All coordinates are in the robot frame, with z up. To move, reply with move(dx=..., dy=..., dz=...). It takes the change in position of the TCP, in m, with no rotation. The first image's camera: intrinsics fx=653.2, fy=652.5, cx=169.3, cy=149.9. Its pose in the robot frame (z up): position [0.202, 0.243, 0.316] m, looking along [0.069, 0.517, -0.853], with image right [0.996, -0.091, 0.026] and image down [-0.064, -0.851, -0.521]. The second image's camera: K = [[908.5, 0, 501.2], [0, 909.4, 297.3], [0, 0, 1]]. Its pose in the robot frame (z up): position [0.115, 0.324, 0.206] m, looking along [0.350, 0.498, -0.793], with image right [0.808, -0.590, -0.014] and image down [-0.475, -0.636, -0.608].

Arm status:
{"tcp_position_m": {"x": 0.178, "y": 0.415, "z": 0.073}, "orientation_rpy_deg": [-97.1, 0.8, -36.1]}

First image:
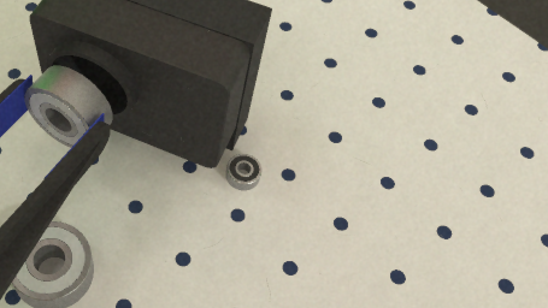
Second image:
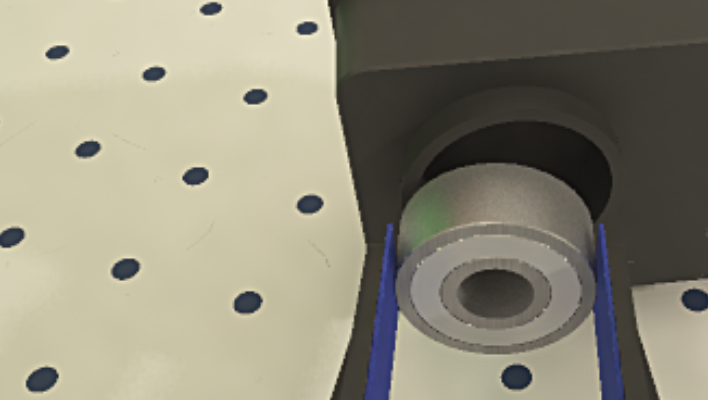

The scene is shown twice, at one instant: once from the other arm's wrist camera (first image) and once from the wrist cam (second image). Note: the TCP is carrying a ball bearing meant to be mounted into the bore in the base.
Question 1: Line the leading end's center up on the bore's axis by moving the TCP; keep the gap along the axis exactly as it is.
move(dx=0.004, dy=-0.002, dz=0.006)
